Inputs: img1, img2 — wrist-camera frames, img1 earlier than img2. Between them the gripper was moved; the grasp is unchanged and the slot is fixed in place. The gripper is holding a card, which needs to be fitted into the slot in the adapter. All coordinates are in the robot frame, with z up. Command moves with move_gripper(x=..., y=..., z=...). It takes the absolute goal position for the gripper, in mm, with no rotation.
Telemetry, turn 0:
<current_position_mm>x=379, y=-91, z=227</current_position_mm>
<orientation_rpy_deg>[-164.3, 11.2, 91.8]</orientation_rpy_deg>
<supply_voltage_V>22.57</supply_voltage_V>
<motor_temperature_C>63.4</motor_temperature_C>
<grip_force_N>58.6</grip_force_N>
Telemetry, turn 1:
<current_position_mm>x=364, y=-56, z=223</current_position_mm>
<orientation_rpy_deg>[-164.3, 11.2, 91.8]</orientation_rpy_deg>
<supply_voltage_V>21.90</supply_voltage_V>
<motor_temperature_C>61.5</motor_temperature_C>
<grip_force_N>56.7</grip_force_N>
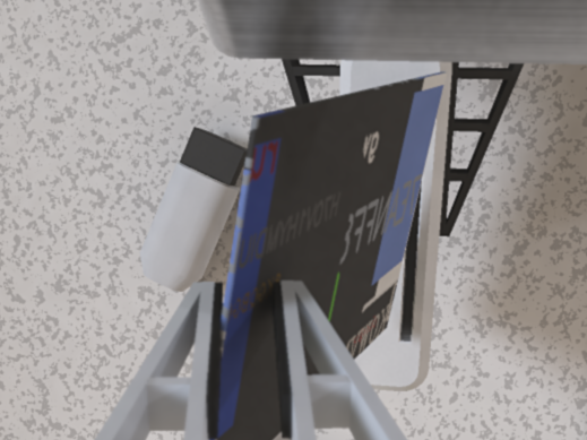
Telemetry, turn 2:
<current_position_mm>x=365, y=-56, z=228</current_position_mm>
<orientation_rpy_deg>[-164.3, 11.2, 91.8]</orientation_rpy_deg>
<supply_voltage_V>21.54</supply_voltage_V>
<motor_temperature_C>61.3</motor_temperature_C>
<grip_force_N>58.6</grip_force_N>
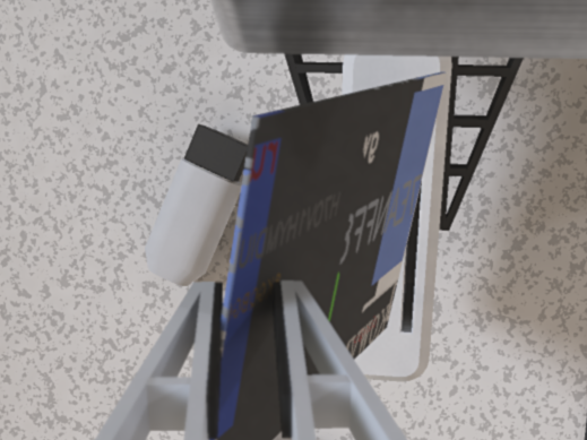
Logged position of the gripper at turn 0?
x=379, y=-91, z=227
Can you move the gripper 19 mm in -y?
move_gripper(x=365, y=-75, z=228)
